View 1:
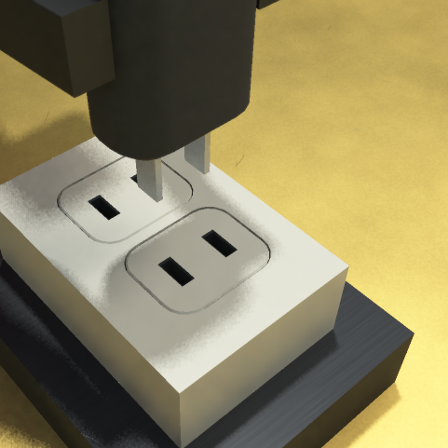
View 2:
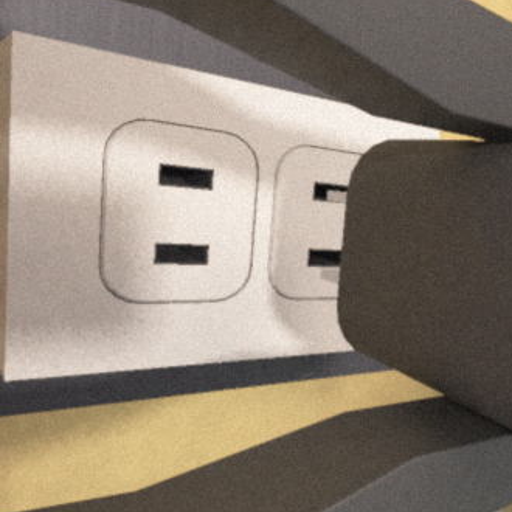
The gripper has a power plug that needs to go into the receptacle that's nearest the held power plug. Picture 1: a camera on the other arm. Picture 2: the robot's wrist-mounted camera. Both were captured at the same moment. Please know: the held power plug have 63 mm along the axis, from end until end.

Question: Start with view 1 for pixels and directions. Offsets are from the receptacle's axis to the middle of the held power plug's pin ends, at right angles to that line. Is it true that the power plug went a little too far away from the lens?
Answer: Yes
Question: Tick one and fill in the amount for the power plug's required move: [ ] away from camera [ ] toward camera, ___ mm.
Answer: Toward camera, 6 mm
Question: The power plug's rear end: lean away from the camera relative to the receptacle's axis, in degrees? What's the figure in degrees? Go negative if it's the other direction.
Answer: 0
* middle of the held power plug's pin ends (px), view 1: (174, 180)
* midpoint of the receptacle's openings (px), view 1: (198, 257)
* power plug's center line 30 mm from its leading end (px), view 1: (170, 52)
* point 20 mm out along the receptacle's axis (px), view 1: (198, 190)
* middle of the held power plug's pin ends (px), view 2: (340, 235)
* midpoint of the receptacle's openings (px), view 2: (330, 225)
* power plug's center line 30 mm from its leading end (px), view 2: (454, 264)
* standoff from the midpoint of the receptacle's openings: 18 mm
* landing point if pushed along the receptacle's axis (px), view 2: (293, 223)
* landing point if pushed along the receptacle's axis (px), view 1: (175, 238)
